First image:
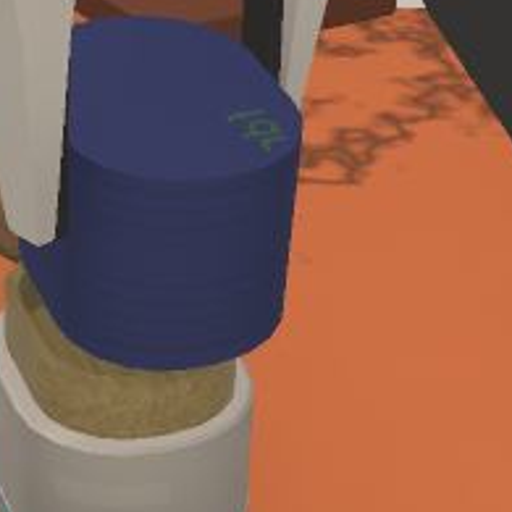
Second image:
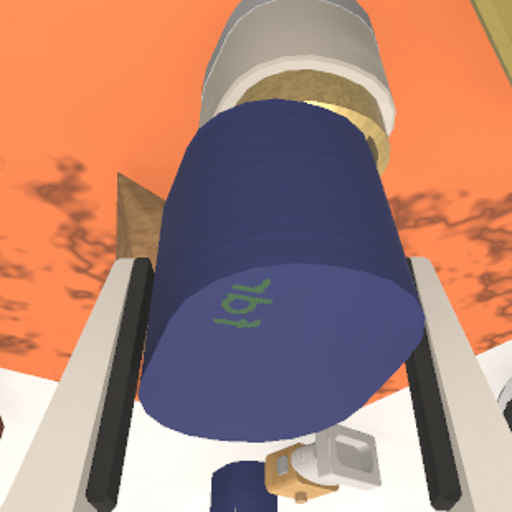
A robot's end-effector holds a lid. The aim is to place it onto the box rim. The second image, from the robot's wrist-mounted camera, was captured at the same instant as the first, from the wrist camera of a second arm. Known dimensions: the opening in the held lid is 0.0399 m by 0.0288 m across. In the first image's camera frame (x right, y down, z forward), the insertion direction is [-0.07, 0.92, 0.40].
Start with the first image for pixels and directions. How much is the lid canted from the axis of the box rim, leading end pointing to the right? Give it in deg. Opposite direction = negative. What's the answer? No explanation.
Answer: -1
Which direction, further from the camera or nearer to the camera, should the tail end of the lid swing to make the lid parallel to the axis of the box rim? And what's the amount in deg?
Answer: 5° further
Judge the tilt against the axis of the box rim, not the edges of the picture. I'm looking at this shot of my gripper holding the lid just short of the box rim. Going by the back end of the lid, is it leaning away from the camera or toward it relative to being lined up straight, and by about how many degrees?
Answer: Toward the camera, 5°
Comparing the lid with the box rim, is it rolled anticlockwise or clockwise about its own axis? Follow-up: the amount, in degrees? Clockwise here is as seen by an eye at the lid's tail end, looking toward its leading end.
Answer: 2° anticlockwise
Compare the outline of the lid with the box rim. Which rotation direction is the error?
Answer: Counterclockwise
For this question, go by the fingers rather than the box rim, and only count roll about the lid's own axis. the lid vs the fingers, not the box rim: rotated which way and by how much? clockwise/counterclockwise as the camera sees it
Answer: clockwise, 21°
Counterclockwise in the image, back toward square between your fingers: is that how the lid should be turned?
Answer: Yes
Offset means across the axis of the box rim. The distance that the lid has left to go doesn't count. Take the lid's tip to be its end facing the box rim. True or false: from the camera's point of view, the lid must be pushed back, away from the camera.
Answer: False
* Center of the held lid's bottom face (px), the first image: x=149, y=274
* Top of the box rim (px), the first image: x=119, y=307
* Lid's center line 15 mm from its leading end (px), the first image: x=155, y=183
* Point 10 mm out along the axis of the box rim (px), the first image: x=120, y=243
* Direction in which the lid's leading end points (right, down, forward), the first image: [-0.10, 0.87, 0.48]
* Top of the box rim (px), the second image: x=293, y=181
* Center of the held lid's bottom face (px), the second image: x=264, y=196
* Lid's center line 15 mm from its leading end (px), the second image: x=269, y=272
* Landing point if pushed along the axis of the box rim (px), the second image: x=264, y=181
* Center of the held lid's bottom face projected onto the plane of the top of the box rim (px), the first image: x=148, y=294
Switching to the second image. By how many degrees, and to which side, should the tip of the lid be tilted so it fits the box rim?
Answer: 3° to the right
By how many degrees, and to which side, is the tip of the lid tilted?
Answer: 3° to the left
